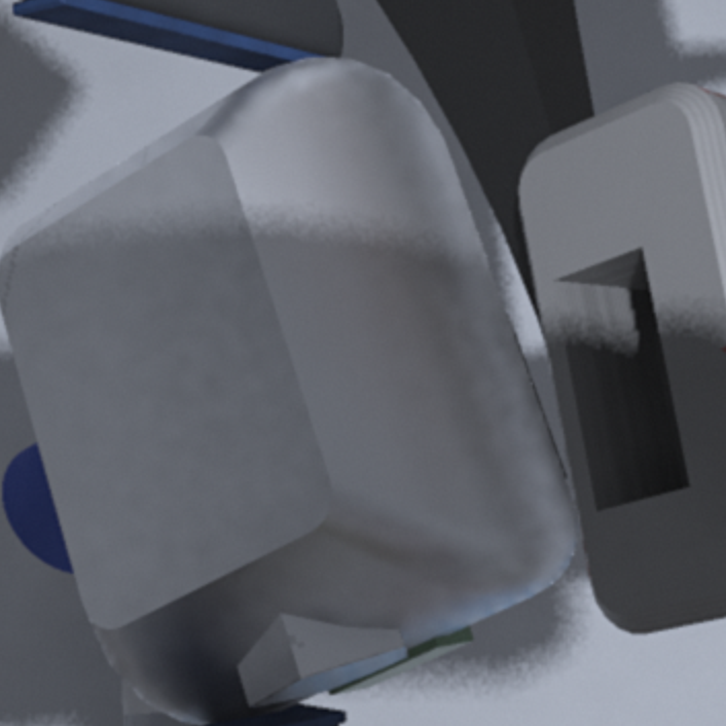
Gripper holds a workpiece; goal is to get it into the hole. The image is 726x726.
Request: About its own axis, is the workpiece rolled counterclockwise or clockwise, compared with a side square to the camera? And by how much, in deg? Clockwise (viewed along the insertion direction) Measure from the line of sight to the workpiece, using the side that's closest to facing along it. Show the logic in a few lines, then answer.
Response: Across its leading end, its midline runs from (480, 333) to (536, 491)
Square to the camera, that would run from (515, 325) to (500, 498)
So it's rolled about 28° counterclockwise
Answer: counterclockwise, 28°
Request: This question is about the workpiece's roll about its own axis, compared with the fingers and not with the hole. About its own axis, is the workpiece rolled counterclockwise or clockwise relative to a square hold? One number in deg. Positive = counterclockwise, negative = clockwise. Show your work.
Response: Across its leading end, its midline runs from (480, 333) to (536, 491)
Square in the fingers, that would run from (510, 325) to (505, 498)
So it's rolled about 24° counterclockwise
Answer: 24
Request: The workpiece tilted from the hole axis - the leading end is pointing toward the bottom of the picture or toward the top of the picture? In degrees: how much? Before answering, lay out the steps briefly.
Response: Leading end at (508, 411)
30 mm back along its center line: (194, 385)
If it were straight, that would be at (124, 418)
The difference has a component of 32.8 px toward the top of the picture
At about 18.13 px/mm, that's 32.8 / 18.13 = 1.8 mm
Its tail end leans asin(1.8 / 30) = 3° that way, so its leading end points toward the bottom of the picture
Answer: down, 3°
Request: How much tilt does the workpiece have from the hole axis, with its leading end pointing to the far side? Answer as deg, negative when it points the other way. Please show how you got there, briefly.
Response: Leading end at (508, 411)
30 mm back along its center line: (194, 385)
If it were straight, that would be at (124, 418)
The difference has a component of 60.7 px to the near side
At about 11.22 px/mm, that's 60.7 / 11.22 = 5.4 mm
Its tail end leans asin(5.4 / 30) = 10° that way, so its leading end points to the far side
Answer: 10
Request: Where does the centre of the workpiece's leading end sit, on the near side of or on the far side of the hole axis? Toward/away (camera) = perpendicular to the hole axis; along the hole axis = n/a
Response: far side
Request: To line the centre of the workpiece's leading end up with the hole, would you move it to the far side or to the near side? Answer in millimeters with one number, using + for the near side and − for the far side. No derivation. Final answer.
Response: 3.0
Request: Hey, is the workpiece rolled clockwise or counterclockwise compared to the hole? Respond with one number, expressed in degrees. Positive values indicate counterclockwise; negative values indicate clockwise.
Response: 11
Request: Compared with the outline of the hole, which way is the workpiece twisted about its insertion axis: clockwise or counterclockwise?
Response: It's twisted counterclockwise.
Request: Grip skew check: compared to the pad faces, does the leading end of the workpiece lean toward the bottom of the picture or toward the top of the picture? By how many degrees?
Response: down, 3°
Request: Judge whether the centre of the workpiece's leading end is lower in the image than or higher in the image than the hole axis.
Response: lower
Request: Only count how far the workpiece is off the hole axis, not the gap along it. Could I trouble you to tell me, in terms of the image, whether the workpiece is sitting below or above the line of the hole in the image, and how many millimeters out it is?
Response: Below, 2.4 mm
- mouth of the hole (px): (619, 380)
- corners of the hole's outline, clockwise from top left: (552, 280), (642, 246), (690, 487), (596, 511)
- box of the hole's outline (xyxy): [552, 246, 690, 511]
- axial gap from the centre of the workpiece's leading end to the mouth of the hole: 9.3 mm
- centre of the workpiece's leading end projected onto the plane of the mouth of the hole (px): (590, 410)
